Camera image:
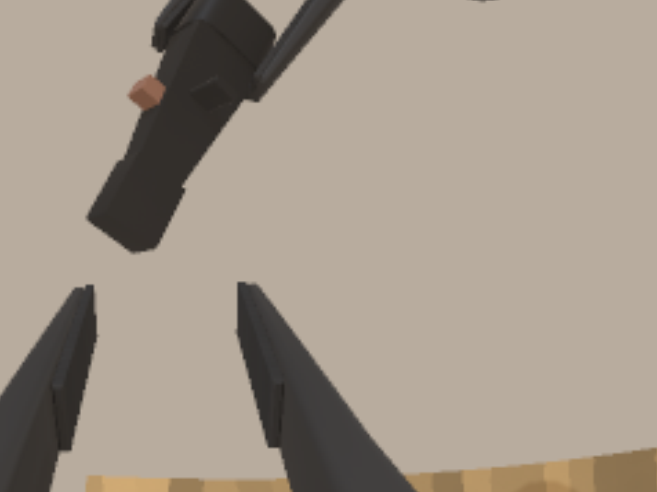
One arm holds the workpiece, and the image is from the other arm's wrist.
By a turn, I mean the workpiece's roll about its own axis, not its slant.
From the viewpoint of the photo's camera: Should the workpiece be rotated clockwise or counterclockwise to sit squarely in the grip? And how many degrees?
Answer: counterclockwise, 29.9 degrees
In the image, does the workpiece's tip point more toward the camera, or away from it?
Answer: toward
